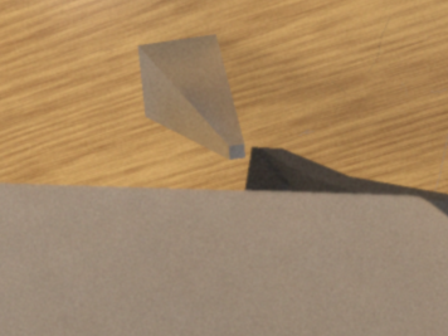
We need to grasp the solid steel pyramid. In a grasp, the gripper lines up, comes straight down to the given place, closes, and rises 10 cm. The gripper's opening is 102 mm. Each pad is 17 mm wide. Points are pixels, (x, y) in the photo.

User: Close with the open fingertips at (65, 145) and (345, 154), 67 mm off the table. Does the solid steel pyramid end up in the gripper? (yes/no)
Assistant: yes
